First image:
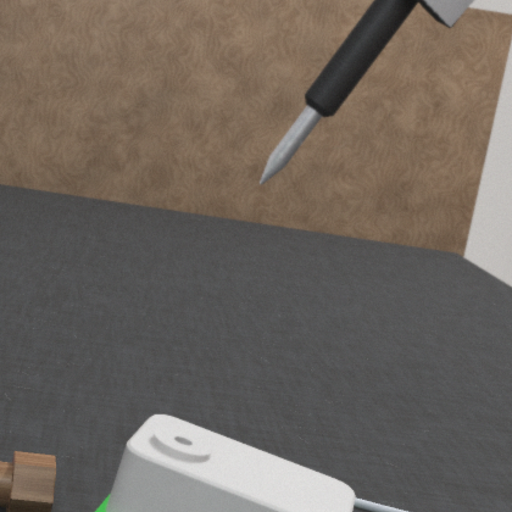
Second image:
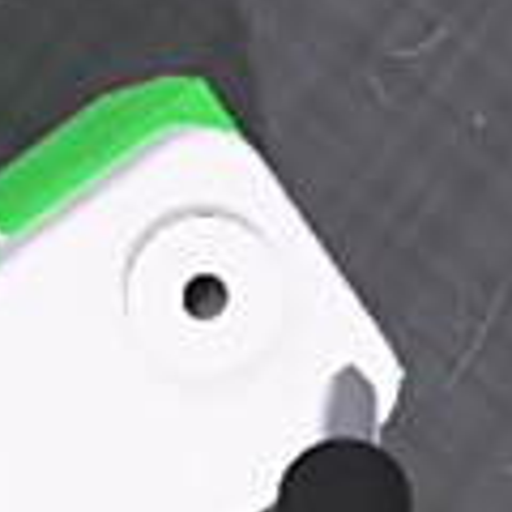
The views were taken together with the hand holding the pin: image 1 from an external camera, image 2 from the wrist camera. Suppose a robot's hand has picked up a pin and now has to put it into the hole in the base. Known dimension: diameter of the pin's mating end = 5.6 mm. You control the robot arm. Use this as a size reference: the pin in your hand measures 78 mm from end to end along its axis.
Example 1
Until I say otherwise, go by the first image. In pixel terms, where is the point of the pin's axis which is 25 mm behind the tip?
(311, 115)
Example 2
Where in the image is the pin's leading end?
(260, 184)
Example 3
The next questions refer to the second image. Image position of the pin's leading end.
(350, 366)
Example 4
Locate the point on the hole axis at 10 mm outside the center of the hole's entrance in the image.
(216, 305)
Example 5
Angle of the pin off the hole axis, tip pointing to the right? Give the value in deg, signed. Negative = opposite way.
11
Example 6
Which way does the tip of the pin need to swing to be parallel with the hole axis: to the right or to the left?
left
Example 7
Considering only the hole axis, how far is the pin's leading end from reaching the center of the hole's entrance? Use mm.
85 mm
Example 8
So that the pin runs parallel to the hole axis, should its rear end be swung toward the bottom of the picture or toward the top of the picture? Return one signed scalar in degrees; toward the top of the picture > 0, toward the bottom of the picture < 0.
14
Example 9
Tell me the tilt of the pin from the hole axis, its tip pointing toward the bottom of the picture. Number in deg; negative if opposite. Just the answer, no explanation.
-14
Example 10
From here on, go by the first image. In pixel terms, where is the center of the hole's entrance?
(183, 440)
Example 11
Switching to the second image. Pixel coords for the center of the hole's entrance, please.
(205, 297)
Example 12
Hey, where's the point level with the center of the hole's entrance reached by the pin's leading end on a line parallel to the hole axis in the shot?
(218, 279)
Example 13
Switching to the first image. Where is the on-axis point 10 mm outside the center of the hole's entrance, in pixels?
(192, 412)
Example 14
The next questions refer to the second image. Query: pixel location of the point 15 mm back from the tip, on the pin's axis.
(346, 431)
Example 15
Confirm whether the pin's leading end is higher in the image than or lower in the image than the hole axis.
higher
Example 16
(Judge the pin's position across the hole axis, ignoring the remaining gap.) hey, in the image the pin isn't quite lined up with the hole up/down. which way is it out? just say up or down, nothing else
up
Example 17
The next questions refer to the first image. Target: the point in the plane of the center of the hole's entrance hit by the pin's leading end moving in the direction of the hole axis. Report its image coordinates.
(175, 438)
